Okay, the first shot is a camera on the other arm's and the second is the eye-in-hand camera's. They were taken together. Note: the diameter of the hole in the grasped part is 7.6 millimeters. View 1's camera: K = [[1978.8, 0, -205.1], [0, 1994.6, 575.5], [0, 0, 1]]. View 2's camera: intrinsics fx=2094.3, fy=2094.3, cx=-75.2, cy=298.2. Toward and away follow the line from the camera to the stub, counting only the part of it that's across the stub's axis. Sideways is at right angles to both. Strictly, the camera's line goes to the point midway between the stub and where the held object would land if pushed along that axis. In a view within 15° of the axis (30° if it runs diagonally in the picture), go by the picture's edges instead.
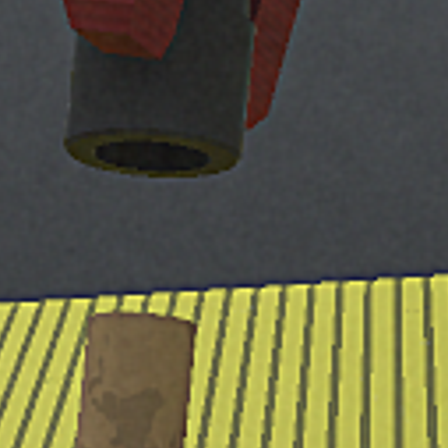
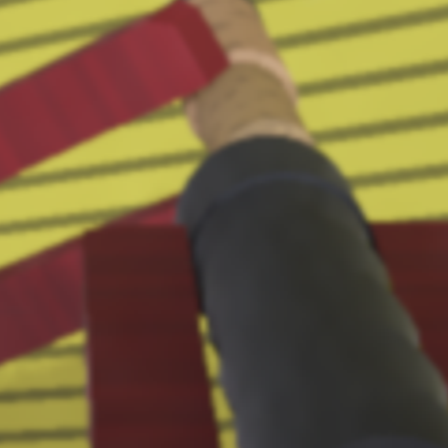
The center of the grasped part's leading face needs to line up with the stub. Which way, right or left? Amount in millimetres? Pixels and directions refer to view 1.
right, 0.5 mm
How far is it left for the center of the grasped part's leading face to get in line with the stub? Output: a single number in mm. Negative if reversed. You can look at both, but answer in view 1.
-0.5
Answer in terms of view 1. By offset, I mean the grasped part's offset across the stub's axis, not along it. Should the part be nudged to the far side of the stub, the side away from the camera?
Yes
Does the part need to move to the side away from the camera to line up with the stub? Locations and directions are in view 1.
Yes
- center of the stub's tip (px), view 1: (142, 322)
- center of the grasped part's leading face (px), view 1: (151, 156)
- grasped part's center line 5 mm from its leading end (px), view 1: (159, 79)
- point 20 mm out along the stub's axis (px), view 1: (173, 15)
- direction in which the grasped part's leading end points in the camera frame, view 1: [-0.11, 0.99, -0.03]
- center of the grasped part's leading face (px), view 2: (264, 219)
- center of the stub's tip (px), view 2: (269, 169)
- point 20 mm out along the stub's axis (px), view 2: (310, 267)
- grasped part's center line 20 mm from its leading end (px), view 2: (307, 334)
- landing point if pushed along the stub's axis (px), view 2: (246, 172)
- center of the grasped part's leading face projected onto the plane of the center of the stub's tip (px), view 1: (135, 317)
